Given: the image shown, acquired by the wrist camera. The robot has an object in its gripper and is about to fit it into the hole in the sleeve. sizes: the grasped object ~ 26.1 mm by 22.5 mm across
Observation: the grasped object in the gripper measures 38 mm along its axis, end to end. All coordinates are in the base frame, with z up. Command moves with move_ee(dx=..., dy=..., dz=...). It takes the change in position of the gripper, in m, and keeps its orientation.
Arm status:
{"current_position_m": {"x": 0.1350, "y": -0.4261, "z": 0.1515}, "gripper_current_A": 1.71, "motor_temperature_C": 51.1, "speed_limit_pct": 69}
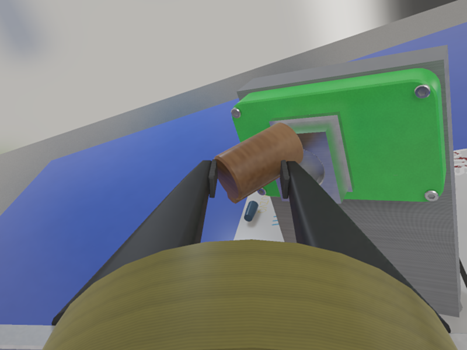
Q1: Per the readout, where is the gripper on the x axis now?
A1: 0.1350
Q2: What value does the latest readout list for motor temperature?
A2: 51.1 C
